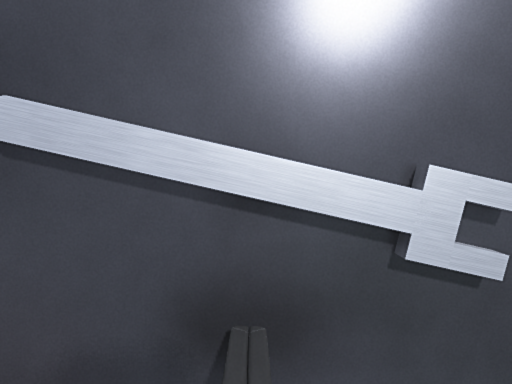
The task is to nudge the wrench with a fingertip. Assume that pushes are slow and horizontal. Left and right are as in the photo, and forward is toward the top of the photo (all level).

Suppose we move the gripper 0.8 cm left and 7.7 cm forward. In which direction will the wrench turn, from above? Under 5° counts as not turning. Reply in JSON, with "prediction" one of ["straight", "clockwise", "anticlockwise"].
{"prediction": "clockwise"}

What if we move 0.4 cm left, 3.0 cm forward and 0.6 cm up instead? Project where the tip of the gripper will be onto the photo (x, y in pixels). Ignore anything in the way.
(237, 252)

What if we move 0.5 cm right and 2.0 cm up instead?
(263, 364)
